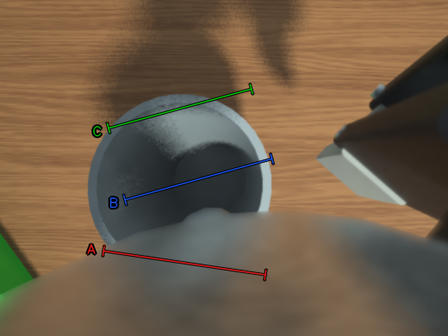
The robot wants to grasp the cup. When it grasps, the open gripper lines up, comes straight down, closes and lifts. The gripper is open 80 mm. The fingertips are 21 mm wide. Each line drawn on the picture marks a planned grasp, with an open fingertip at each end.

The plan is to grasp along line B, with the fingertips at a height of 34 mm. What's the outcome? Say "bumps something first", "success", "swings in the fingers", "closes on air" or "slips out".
success
